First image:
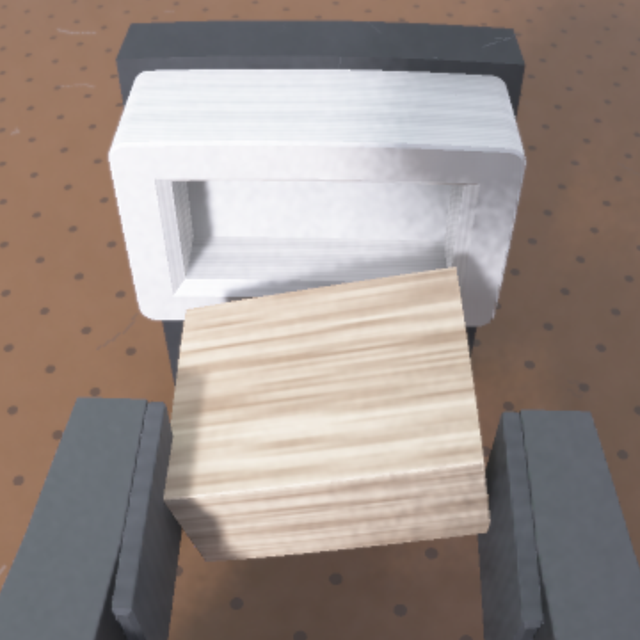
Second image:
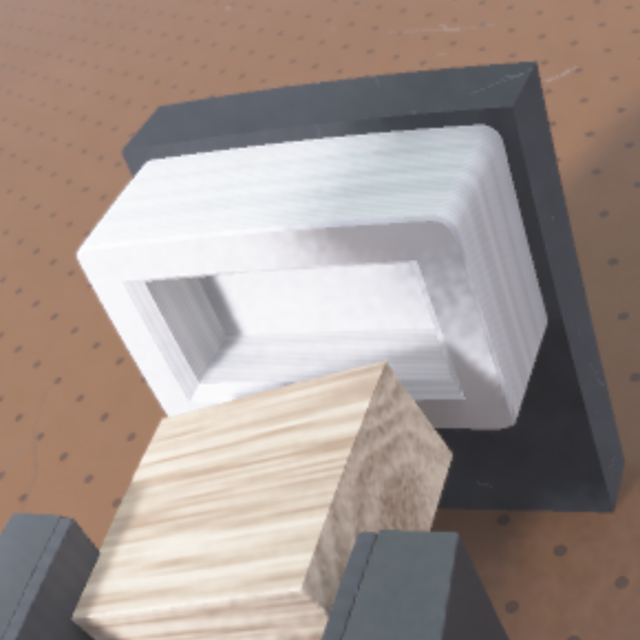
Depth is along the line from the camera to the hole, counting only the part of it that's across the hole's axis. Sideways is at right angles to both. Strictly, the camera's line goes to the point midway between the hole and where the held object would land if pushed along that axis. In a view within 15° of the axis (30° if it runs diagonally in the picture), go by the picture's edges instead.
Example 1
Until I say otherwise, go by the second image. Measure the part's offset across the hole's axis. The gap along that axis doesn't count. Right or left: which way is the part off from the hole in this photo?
It's off to the right.

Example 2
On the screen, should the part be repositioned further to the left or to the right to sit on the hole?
It should be repositioned further to the left.

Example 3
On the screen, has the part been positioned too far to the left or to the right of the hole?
It has been positioned too far to the right.

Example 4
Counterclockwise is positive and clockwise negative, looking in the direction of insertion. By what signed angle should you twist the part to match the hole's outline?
-12.8°

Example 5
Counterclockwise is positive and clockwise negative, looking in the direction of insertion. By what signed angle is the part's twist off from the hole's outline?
+12.8°

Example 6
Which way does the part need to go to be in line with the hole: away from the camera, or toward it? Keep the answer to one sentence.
It needs to go toward the camera.

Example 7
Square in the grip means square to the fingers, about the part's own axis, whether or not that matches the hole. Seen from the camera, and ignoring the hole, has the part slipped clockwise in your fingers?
No

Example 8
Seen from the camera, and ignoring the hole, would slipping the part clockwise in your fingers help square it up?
Yes
